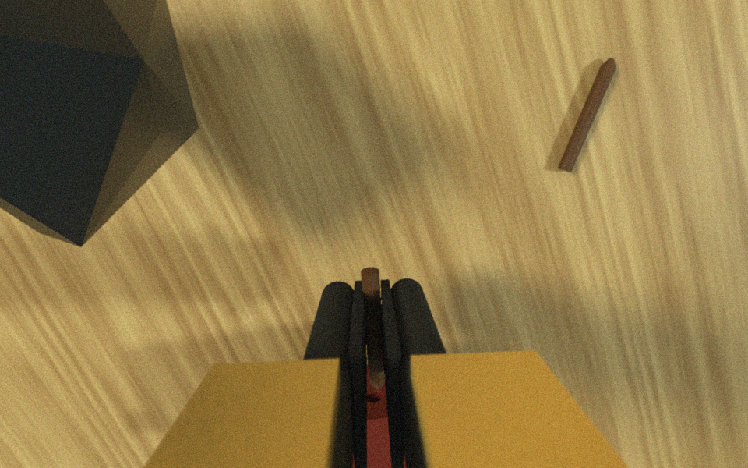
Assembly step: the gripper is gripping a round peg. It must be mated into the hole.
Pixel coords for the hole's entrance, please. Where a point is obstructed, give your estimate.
(374, 396)
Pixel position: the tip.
(377, 387)
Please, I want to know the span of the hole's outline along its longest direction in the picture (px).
17 px
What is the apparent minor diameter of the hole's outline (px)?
10 px
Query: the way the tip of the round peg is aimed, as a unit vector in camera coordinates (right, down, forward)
[0.06, 0.93, 0.37]
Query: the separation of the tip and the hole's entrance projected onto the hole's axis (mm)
5 mm
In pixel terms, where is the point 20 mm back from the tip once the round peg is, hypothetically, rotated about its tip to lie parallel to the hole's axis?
(362, 315)
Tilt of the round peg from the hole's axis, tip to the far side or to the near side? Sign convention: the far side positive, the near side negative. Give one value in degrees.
7.2
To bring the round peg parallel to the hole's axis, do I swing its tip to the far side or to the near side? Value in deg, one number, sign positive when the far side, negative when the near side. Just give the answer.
-7.2
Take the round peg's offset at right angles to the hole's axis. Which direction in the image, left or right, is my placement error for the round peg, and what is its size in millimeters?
Right, 1 mm
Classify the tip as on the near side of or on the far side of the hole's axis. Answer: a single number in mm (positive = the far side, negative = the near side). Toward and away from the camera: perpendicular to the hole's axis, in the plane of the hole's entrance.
-4
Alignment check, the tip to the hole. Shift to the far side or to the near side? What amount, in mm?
far side, 4 mm
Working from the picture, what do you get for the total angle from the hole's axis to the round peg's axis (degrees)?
9.7°
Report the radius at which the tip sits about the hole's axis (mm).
5 mm
